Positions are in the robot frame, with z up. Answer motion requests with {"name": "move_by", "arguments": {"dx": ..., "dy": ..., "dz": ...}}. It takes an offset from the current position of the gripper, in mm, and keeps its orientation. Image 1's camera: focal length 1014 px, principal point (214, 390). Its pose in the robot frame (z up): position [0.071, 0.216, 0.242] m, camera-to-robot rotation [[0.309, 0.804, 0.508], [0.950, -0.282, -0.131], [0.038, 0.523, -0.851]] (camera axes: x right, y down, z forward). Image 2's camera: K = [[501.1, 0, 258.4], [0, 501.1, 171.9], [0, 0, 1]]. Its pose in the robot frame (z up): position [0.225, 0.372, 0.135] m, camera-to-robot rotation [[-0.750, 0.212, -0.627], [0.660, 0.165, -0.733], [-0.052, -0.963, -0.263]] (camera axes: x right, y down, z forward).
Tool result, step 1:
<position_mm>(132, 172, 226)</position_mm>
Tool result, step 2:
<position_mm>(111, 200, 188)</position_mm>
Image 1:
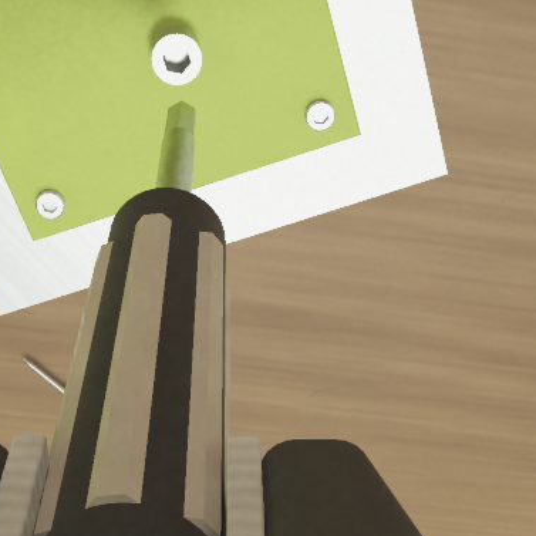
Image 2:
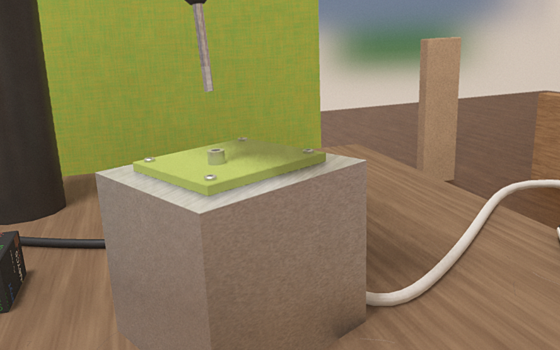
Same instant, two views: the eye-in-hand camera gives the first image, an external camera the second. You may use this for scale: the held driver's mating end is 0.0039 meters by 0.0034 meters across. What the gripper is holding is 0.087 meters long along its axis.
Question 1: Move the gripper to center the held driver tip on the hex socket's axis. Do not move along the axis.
{"name": "move_by", "arguments": {"dx": -1, "dy": 0, "dz": 0}}
